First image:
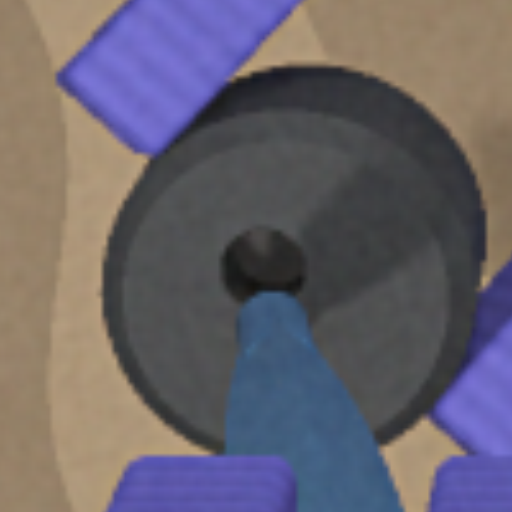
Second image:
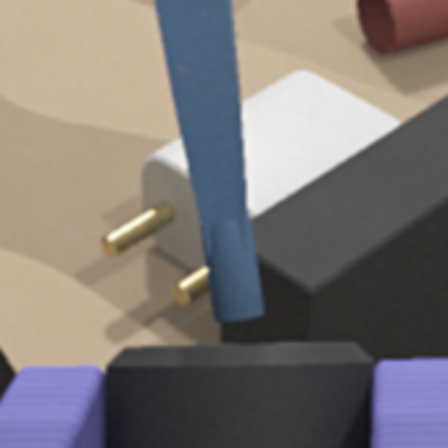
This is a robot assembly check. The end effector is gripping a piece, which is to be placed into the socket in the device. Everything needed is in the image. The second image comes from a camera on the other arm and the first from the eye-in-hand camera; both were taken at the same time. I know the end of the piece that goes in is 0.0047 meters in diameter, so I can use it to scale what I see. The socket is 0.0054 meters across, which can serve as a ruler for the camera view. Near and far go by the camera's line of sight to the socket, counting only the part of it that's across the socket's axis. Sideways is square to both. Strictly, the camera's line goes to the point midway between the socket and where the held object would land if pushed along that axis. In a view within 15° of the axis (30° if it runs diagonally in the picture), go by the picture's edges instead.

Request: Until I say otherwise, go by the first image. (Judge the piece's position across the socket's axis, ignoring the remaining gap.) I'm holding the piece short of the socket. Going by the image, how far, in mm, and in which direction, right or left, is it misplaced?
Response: 1.8 mm, right

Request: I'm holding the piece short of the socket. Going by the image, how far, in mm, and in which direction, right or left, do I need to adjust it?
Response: 1.8 mm, left

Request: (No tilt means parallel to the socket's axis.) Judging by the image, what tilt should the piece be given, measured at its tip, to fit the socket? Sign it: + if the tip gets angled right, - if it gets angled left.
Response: 9°

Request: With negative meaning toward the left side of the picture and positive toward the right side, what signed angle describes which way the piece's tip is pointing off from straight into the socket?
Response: -9°

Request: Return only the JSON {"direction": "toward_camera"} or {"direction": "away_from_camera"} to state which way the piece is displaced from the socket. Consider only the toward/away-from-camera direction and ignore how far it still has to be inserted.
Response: {"direction": "away_from_camera"}
